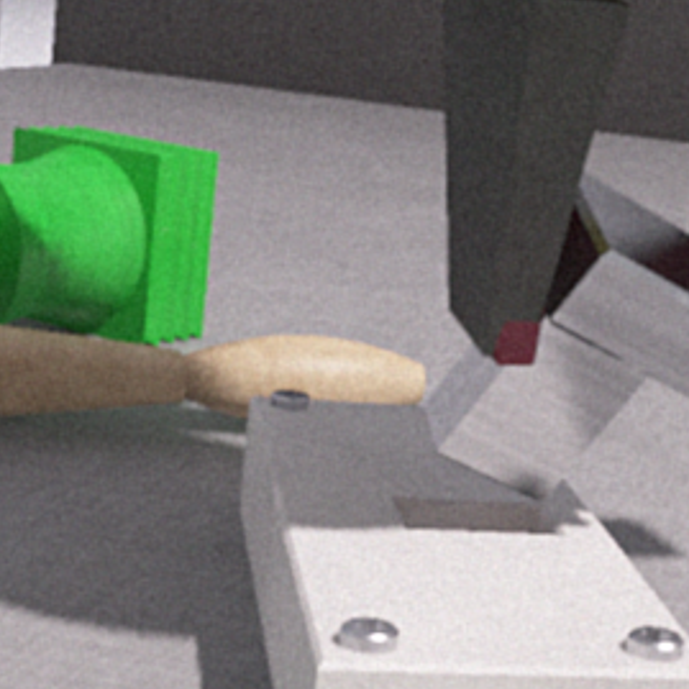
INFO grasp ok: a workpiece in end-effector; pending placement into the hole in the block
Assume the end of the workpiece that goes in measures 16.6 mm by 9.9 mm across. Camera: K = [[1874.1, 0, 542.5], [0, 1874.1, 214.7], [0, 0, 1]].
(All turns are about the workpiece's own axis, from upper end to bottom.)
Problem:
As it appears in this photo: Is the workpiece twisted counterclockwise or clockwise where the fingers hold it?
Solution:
Clockwise
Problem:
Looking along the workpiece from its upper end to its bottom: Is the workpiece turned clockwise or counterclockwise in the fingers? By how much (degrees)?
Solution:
Clockwise, 4°
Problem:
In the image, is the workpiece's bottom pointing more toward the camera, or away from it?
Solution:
Away
